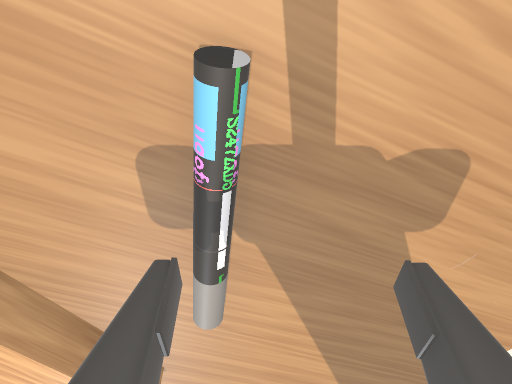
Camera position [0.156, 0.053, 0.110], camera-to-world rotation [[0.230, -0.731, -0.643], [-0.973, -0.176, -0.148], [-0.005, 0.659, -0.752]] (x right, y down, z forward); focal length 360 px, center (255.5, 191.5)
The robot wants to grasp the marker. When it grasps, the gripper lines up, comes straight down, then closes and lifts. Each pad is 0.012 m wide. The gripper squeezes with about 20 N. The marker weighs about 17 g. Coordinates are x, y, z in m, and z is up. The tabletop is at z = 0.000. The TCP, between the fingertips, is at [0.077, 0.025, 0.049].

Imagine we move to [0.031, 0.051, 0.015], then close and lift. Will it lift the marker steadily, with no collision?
No.

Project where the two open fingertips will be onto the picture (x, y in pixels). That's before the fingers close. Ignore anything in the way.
[120, 260] and [264, 262]

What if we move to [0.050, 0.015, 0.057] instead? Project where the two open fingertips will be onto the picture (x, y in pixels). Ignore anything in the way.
[200, 346] and [393, 348]

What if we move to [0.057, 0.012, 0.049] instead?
[214, 314] and [403, 316]
